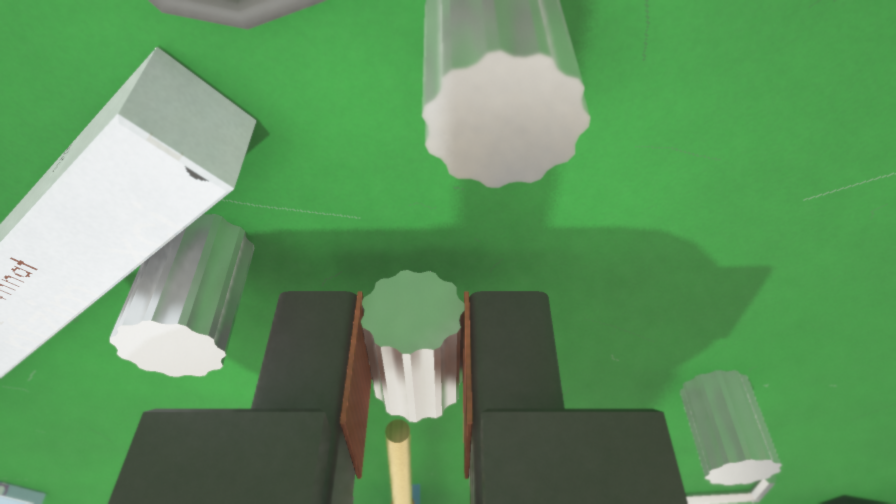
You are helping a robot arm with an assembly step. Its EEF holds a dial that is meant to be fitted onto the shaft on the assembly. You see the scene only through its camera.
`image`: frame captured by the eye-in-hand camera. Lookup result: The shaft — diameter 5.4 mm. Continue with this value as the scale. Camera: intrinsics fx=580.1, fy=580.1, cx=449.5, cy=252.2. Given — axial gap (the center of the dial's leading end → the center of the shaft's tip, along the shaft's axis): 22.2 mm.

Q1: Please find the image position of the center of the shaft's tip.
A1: (397,431)

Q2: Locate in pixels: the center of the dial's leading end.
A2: (418,380)

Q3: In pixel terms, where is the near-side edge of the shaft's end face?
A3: (397,443)

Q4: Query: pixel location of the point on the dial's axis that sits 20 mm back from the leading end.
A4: (413,317)

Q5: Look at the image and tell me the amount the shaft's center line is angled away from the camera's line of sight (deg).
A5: 23.4°

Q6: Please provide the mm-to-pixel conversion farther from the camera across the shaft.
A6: 4.4

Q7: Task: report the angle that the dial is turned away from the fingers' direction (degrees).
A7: 90.0°

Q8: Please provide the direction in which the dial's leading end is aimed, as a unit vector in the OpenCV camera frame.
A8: [0.00, 0.67, 0.74]

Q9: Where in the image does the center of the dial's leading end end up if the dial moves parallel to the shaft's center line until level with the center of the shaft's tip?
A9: (418,429)

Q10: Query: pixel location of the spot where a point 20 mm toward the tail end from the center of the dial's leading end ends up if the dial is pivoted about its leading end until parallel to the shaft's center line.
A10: (418,321)

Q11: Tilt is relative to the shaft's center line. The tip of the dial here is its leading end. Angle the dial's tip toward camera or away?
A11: away

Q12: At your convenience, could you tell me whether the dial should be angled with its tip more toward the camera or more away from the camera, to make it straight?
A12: Away

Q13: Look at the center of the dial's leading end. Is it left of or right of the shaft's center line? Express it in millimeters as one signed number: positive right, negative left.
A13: 4.5

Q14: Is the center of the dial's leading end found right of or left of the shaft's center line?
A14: Right
